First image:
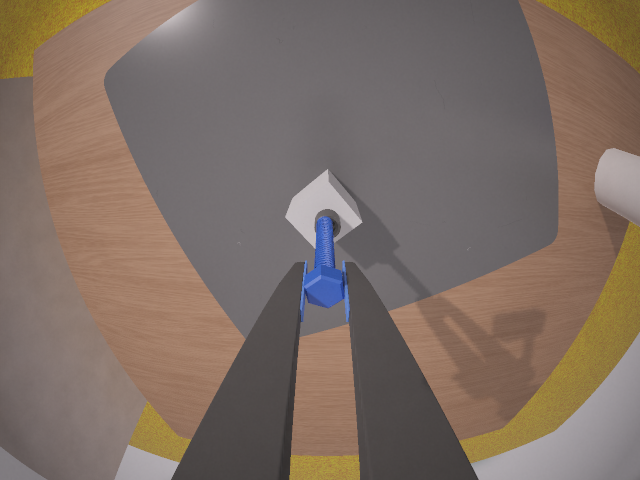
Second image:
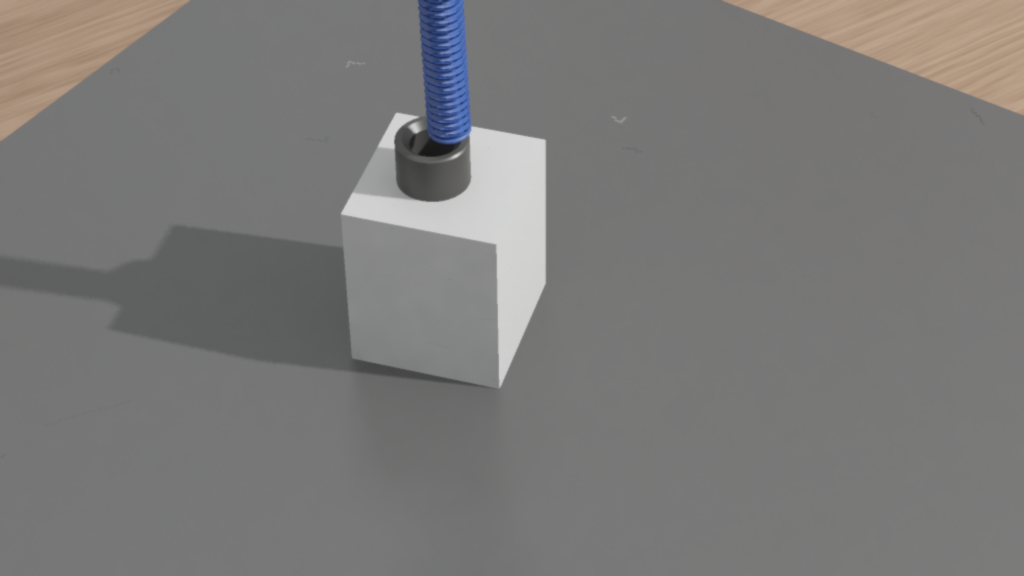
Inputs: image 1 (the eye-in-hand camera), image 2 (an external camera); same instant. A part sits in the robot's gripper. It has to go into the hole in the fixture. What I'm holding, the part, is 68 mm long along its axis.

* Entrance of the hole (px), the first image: (327, 227)
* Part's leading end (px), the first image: (324, 223)
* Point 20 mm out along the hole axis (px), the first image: (327, 241)
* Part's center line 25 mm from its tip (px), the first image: (324, 242)
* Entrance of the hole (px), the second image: (432, 137)
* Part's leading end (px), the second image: (449, 131)
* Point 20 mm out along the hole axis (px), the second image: (429, 66)
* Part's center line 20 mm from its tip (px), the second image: (444, 57)
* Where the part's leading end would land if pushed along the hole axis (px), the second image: (450, 146)
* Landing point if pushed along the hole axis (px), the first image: (324, 220)

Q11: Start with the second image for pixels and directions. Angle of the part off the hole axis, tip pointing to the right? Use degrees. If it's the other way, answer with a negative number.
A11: 1.4

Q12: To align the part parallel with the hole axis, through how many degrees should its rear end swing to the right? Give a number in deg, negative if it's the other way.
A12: 1.4

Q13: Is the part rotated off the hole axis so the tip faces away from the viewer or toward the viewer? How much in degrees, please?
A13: 2.0° toward

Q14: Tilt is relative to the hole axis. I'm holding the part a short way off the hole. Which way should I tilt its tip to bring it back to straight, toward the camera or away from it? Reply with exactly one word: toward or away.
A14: away

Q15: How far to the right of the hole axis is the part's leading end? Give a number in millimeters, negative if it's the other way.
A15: 4.0

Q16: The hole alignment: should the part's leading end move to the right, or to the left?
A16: Left

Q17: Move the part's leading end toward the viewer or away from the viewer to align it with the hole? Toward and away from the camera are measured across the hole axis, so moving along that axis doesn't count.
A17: Away

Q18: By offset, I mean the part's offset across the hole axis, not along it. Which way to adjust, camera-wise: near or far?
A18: Far.
